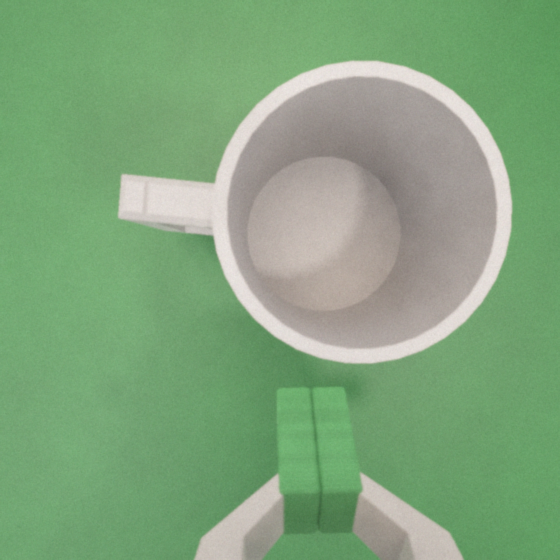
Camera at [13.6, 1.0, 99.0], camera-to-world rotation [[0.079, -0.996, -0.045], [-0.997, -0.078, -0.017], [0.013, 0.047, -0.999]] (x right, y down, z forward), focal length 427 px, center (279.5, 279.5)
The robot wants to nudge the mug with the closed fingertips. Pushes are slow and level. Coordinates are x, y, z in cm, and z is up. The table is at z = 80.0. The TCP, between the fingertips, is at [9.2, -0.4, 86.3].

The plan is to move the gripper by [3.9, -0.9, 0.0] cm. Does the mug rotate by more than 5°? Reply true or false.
true

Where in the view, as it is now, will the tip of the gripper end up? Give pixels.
[351, 283]

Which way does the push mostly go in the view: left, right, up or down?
up

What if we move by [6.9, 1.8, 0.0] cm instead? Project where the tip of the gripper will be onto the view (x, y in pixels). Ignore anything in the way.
[268, 174]

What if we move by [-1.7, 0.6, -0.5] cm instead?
[286, 455]

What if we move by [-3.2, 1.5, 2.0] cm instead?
[247, 552]

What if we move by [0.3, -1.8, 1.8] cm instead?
[385, 427]

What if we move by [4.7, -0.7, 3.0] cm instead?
[369, 254]

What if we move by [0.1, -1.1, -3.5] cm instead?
[330, 377]

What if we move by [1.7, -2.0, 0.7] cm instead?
[386, 365]
